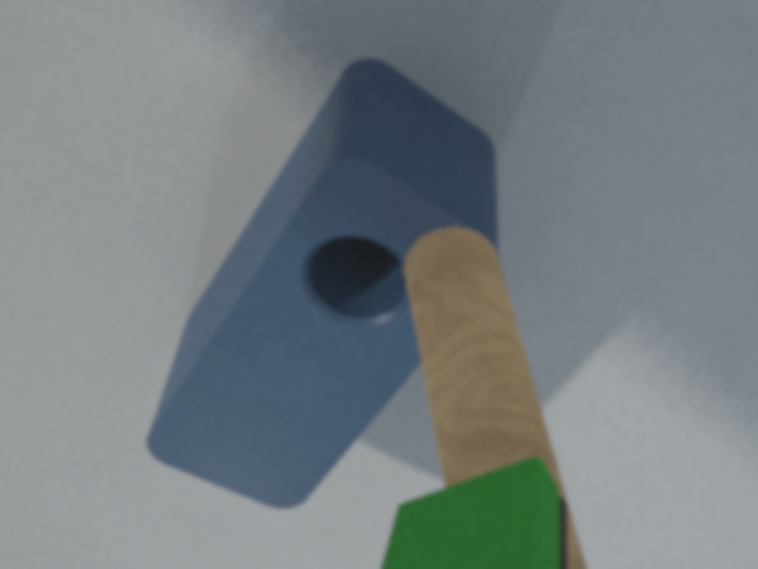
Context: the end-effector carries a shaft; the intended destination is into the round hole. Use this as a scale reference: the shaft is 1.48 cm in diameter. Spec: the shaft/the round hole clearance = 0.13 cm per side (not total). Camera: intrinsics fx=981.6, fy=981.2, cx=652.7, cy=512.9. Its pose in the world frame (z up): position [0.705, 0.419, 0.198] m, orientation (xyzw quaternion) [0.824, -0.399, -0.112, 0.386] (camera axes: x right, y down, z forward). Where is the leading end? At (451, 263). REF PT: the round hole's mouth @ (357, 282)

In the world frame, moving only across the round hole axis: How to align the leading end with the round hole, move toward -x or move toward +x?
-x
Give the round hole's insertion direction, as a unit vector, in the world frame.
[0.00, 0.00, -1.00]
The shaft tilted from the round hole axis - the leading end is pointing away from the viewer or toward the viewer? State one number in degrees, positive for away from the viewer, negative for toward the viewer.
-1.3
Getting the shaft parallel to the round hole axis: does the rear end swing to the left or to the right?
Left
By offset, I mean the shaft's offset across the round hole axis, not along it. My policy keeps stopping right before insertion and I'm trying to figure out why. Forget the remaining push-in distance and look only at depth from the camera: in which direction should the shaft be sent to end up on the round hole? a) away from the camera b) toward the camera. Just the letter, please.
a
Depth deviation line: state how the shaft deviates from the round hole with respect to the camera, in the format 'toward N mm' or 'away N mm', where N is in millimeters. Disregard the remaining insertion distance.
toward 19 mm
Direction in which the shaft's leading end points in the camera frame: [-0.26, -0.75, 0.61]
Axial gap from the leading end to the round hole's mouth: 20 mm
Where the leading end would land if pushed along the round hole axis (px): (453, 201)
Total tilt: 9.0 degrees
